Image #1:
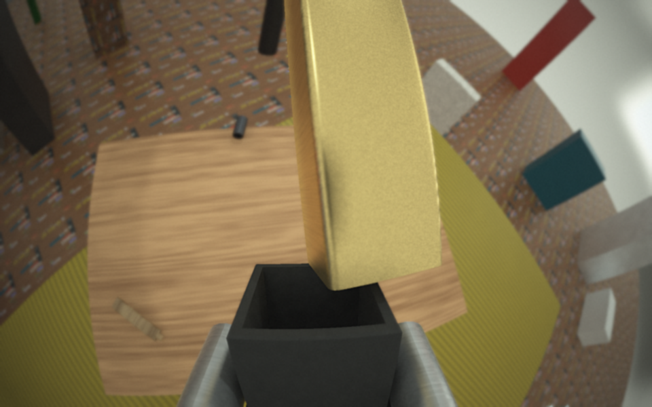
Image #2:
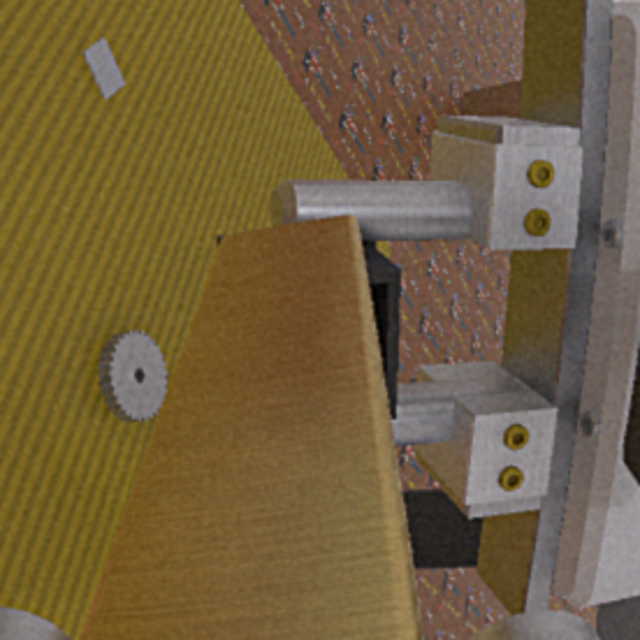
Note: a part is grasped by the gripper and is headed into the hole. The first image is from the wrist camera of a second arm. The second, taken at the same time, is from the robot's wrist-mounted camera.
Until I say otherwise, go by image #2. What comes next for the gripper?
Tilt the part's rear end 11° right and 5° up in the image, pivoting on its tip. Turn it 11° clockwise, as seen from its rear end. Move the part 4.0 mm right and 10.6 mm down in the image. Then push it straight in.
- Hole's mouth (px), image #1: (312, 291)
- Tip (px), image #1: (368, 263)
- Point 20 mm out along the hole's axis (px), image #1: (309, 175)
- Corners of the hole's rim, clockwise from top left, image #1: (262, 267), (360, 264), (385, 323), (242, 328)
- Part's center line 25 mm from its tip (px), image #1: (355, 128)
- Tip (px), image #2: (299, 289)
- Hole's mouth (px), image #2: (321, 351)
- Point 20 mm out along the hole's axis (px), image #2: (350, 397)
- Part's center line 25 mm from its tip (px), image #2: (295, 358)
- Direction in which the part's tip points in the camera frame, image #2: [0.03, -0.23, 0.97]
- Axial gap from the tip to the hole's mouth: 3.1 mm
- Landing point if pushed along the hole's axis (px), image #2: (296, 284)
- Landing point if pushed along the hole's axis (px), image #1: (368, 278)
